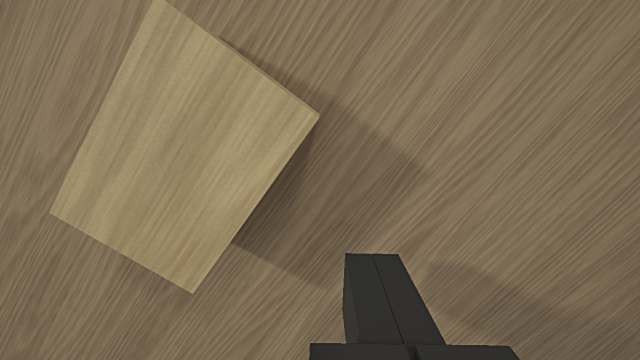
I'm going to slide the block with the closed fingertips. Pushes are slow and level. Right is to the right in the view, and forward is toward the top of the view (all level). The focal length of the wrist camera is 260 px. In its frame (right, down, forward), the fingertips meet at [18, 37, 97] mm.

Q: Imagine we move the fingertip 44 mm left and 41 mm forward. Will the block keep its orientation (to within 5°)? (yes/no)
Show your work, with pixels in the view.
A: The push goes from [368, 279] to [240, 173].
In the view, it goes mostly left.
The center of mass is at [203, 156]. Projected to the push's height, it's at [187, 163].
The push's line passes above the center of mass.
Pushing left, above the center of mass, turns it counterclockwise.
Answer: no

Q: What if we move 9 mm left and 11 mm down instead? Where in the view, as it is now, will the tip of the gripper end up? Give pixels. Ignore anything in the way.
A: [341, 262]

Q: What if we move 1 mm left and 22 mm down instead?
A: [357, 247]
